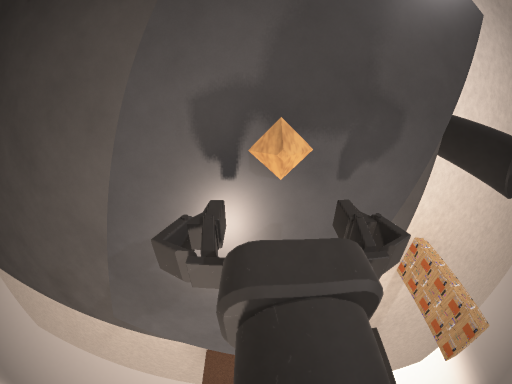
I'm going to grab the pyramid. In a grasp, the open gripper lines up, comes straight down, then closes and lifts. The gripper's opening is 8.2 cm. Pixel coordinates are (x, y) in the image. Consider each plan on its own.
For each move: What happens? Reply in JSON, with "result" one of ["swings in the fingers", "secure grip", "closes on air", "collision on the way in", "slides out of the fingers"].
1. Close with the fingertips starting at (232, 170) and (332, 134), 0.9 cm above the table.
{"result": "slides out of the fingers"}
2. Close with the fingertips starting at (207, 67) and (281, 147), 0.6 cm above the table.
{"result": "collision on the way in"}
